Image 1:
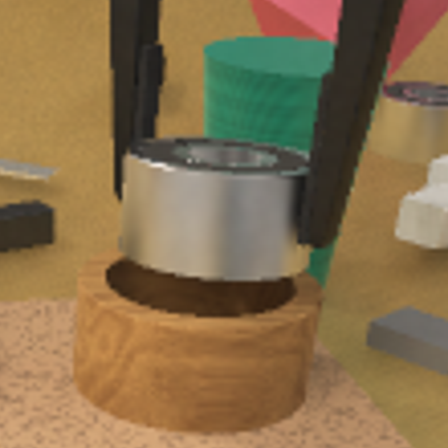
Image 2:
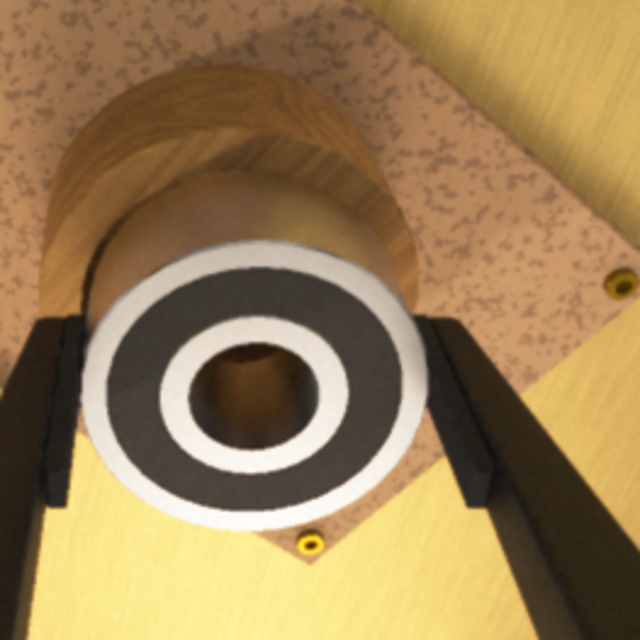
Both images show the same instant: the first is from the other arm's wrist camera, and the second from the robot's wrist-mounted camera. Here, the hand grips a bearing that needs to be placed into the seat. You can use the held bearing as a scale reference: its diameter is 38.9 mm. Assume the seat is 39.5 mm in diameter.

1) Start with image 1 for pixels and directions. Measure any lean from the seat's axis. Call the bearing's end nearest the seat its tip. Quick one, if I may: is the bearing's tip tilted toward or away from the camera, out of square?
Toward
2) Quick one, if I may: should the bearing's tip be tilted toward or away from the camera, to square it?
Away
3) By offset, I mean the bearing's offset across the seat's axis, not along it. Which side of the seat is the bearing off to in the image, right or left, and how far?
Right, 2.0 mm
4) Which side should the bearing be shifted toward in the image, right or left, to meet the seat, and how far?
Left, 2.0 mm
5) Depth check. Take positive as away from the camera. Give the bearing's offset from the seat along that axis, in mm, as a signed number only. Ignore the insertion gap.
+1.3
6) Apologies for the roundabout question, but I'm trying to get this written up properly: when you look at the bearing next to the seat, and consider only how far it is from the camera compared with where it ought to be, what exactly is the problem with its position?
It's too far from the camera
